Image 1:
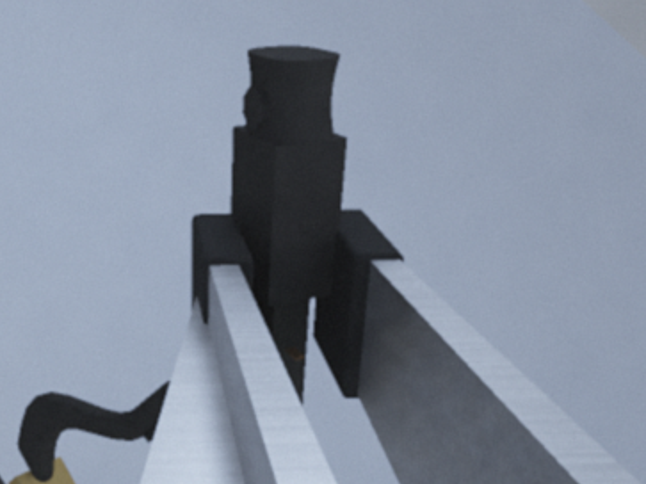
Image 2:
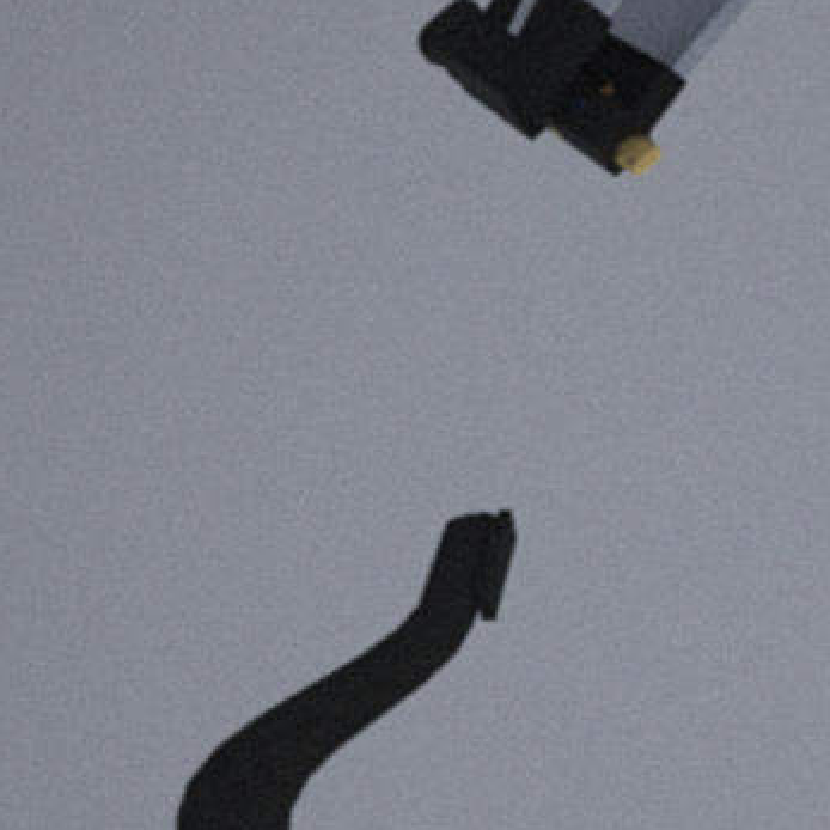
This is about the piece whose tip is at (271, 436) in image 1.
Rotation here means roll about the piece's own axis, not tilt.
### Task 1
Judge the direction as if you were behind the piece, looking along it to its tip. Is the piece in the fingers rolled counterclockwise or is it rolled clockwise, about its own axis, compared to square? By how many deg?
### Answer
counterclockwise, 18°

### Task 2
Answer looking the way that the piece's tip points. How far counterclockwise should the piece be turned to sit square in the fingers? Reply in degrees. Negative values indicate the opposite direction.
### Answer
-18

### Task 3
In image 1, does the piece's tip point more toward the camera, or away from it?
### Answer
away
